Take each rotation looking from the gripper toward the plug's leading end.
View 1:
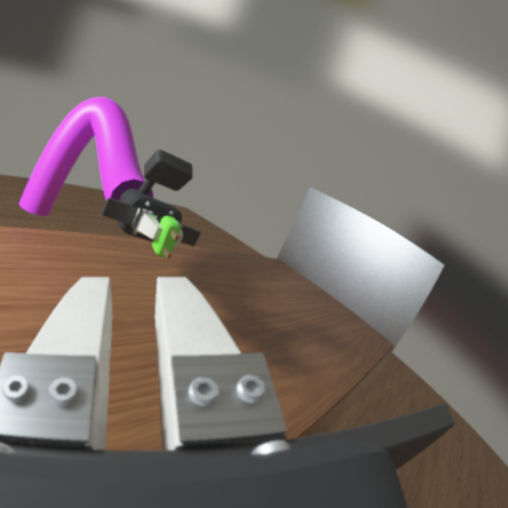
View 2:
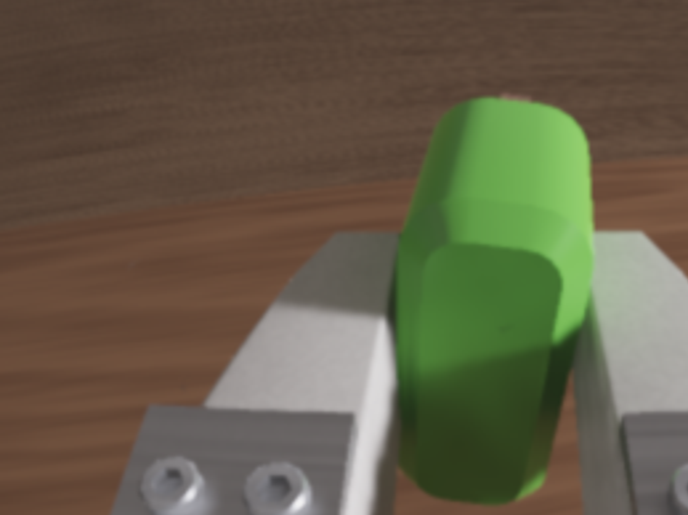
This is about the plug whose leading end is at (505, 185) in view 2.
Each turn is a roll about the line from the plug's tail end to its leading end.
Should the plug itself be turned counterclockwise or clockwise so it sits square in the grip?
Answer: Counterclockwise
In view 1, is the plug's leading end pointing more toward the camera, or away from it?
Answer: Toward
